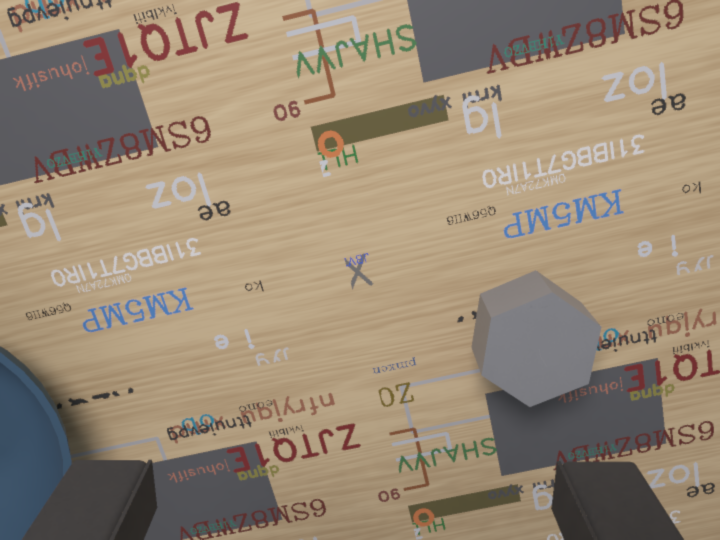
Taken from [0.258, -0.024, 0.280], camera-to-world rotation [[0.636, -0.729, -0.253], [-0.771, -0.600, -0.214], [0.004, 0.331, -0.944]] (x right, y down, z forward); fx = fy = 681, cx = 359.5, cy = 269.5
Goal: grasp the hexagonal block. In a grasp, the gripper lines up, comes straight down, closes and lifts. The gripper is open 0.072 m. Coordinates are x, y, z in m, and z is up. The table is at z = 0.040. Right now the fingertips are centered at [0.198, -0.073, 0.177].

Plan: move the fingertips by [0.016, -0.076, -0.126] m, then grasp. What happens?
It's held firmly, and lifts cleanly.

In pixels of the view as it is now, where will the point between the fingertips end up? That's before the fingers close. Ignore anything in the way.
[542, 352]
